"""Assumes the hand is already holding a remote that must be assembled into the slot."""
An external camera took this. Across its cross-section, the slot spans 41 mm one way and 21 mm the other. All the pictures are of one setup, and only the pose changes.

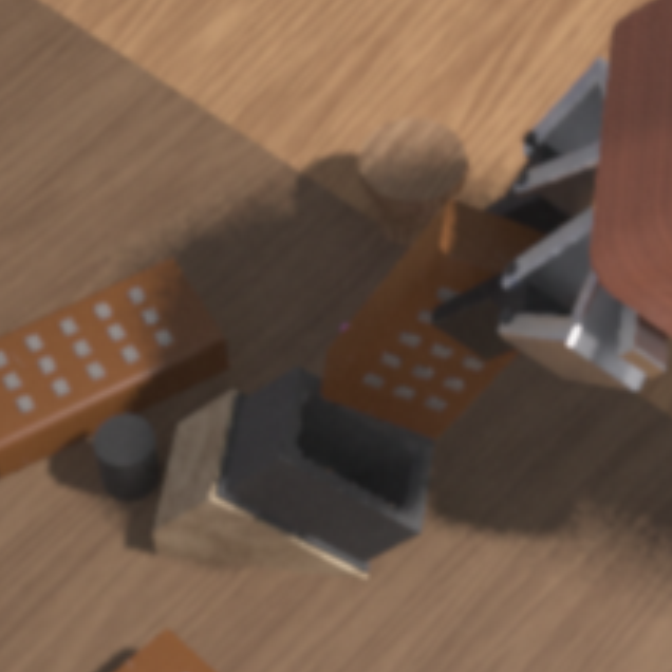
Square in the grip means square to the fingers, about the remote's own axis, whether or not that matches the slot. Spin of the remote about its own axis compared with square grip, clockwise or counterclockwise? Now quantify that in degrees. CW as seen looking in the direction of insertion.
0°
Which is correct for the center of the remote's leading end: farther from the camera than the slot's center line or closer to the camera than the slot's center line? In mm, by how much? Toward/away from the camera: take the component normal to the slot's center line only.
farther, 10 mm
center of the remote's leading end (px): (384, 392)

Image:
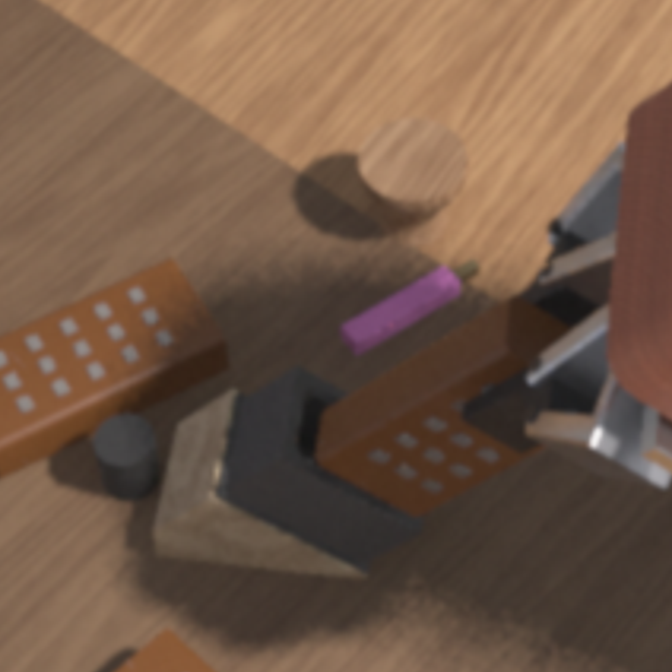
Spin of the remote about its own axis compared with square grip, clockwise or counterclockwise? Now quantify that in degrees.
0°
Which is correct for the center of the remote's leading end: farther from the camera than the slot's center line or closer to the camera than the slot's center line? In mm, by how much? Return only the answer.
closer, 6 mm
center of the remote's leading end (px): (372, 463)

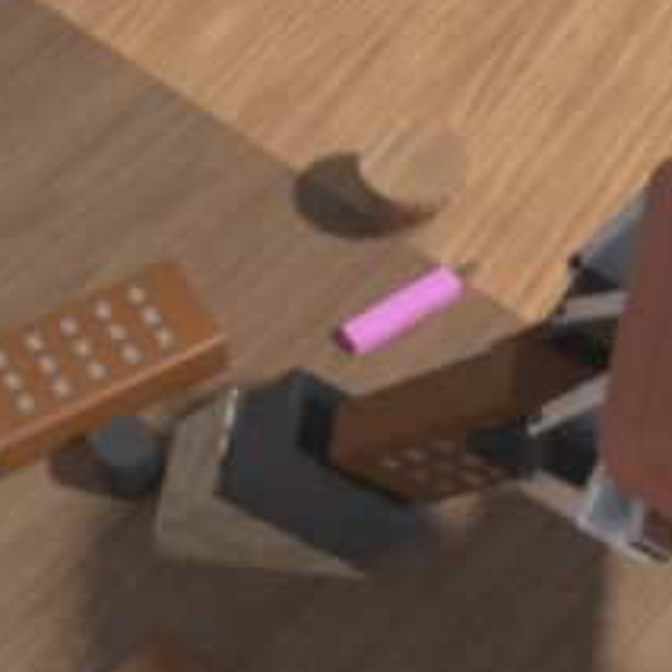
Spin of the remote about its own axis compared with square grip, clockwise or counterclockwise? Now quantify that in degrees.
counterclockwise, 4°
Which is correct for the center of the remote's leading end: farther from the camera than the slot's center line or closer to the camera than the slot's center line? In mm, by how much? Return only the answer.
closer, 4 mm
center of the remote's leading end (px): (387, 453)

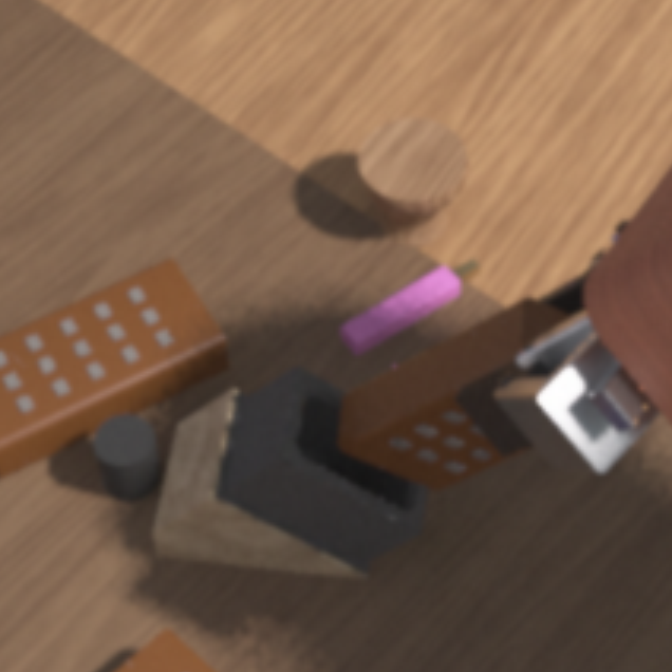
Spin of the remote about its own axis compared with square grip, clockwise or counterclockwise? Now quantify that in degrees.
counterclockwise, 30°
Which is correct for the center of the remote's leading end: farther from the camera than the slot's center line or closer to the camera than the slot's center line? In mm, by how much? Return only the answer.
farther, 8 mm
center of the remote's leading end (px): (393, 442)

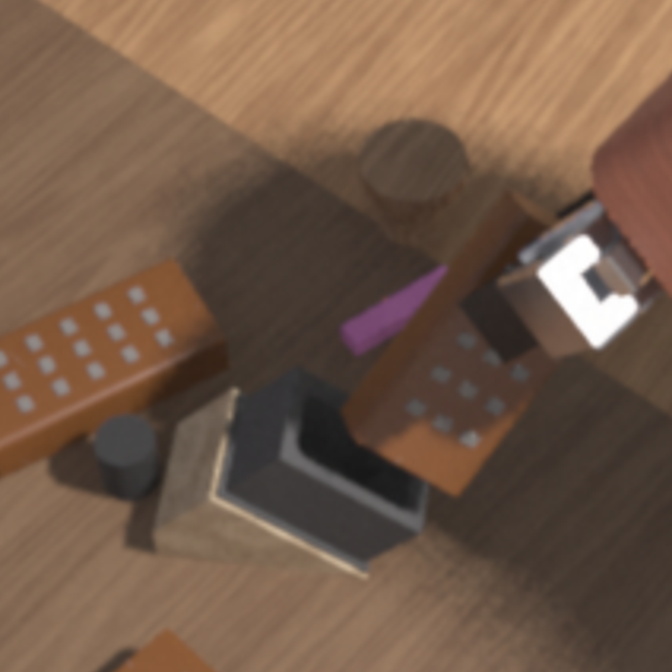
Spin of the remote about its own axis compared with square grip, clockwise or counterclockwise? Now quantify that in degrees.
counterclockwise, 32°
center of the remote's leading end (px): (399, 453)

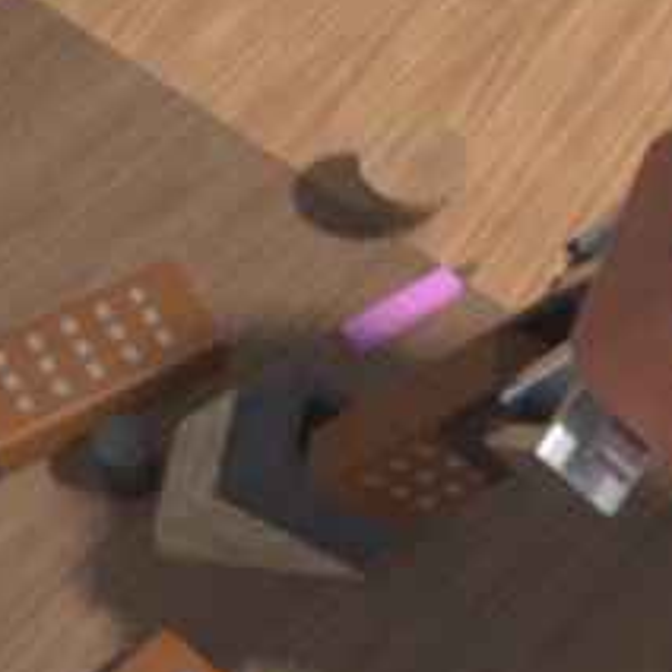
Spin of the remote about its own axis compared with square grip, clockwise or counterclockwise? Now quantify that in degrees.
counterclockwise, 20°
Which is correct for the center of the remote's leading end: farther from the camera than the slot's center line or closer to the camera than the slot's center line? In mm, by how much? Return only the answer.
closer, 11 mm
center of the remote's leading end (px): (363, 480)
